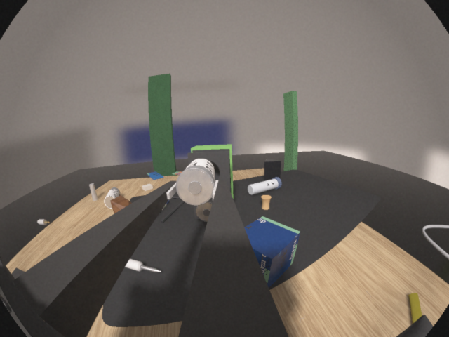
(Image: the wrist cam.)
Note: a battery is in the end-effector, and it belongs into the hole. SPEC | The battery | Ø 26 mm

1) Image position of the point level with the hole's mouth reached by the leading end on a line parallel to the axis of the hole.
(206, 163)
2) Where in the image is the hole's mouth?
(207, 173)
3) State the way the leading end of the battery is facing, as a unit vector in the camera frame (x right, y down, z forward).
[-0.07, -0.19, 0.98]
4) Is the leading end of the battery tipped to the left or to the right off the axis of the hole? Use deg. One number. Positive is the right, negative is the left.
-6
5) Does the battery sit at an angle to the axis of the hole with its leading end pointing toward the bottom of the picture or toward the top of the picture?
down
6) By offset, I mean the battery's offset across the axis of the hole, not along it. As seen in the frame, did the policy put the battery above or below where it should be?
Above
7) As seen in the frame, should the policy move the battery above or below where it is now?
Below
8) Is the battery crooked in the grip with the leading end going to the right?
no
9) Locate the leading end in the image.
(201, 171)
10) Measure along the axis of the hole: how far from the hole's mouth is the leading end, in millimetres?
Hard to tell from this far: roughly 21 to 41 mm. A closer look would settle it.
